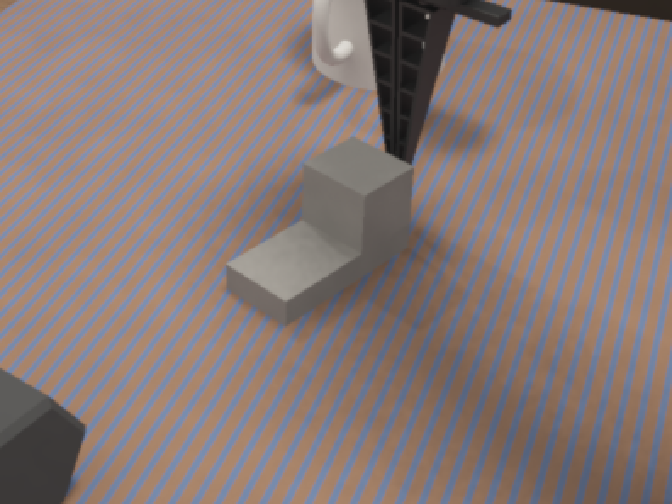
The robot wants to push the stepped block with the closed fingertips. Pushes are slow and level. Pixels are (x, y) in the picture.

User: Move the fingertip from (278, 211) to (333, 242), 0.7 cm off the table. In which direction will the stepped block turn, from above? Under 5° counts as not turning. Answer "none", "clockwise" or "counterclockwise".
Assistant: none
